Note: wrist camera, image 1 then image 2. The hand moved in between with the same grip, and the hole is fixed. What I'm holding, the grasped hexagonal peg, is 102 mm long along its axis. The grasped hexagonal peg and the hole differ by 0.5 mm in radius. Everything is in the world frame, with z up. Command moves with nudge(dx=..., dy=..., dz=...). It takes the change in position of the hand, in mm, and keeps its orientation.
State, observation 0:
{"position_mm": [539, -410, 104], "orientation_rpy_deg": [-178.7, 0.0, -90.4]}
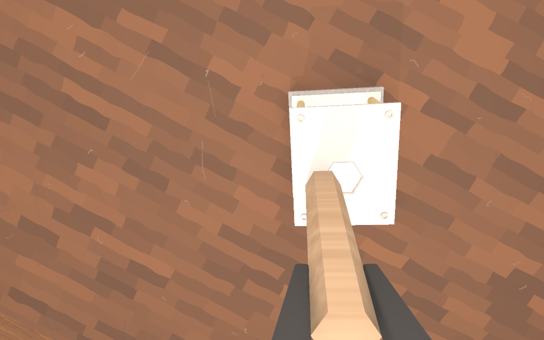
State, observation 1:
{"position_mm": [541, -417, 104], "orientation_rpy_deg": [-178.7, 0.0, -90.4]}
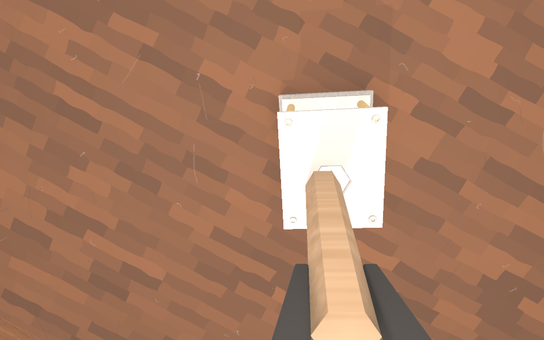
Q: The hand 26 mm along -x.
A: nudge(dx=-26, dy=0, dz=0)
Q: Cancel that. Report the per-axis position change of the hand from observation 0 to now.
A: [2, -7, 0]
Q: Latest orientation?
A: [-178.7, 0.0, -90.4]
